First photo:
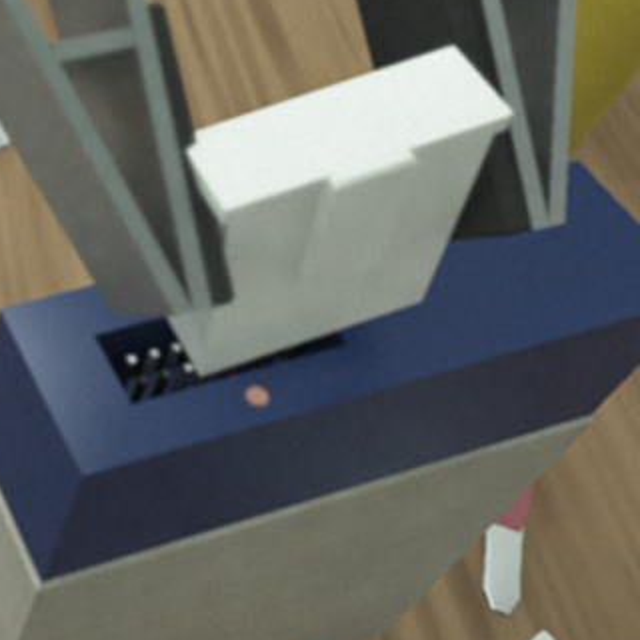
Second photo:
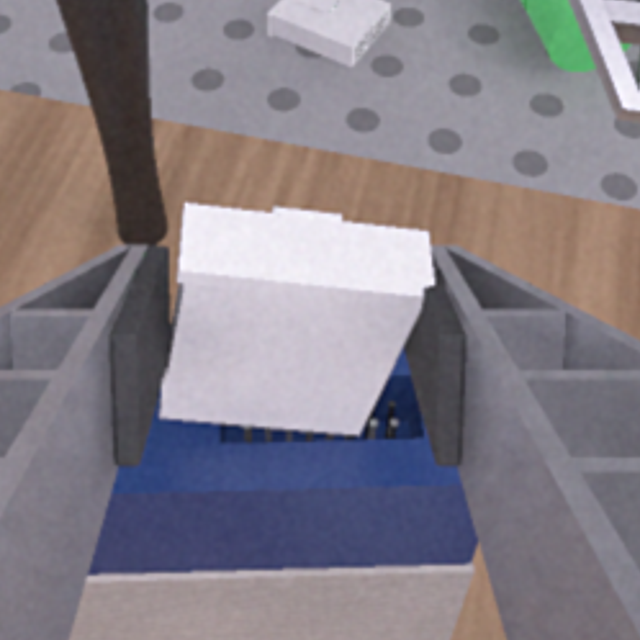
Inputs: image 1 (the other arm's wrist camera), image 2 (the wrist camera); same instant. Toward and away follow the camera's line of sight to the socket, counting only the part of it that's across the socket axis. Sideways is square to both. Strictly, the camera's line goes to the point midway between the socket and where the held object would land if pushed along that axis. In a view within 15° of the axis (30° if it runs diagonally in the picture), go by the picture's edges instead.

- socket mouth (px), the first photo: [220, 339]
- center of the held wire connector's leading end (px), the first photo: [291, 309]
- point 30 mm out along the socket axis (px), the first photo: [318, 136]
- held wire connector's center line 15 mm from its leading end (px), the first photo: [315, 223]
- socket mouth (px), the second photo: [320, 408]
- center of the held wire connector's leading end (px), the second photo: [260, 398]
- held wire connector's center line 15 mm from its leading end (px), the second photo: [283, 328]
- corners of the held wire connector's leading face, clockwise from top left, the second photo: [164, 360], [355, 379], [358, 436], [159, 418]
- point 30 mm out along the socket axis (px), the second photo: [326, 257]
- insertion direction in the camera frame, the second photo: [0.00, 0.67, 0.74]
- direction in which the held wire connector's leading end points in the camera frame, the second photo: [-0.18, 0.67, 0.72]
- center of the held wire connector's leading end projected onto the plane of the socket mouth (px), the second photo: [261, 409]
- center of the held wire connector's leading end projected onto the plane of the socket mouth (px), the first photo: [282, 324]
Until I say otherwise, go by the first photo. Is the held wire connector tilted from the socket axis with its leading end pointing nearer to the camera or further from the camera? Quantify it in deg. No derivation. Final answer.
8.4 degrees further
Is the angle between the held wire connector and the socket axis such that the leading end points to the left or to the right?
right
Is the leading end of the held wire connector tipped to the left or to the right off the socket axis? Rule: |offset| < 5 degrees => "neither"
right
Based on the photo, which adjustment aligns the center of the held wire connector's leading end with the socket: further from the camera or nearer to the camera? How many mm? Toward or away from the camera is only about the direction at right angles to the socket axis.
5.4 mm nearer
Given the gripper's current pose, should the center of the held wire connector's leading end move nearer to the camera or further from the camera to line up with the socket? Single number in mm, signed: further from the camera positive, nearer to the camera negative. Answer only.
-5.4
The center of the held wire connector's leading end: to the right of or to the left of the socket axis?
right
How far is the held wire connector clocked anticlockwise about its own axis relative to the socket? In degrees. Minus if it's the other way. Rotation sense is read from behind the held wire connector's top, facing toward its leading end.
-1.5
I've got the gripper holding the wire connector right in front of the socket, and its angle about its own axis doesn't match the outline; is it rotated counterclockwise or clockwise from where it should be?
It's rotated 1.5° clockwise from where it should be.
